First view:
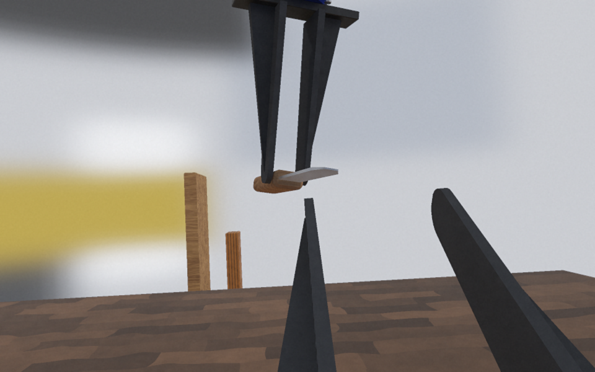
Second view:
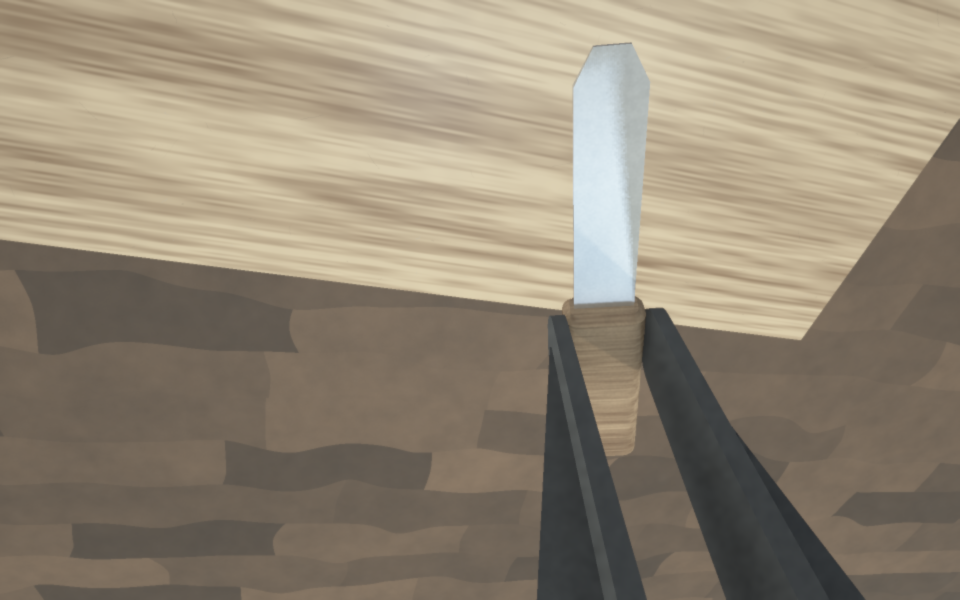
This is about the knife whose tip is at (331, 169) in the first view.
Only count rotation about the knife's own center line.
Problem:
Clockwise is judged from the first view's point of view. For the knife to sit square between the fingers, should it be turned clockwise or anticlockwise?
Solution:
Anticlockwise

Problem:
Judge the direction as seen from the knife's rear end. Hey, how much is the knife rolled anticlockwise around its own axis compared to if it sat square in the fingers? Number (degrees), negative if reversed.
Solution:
4
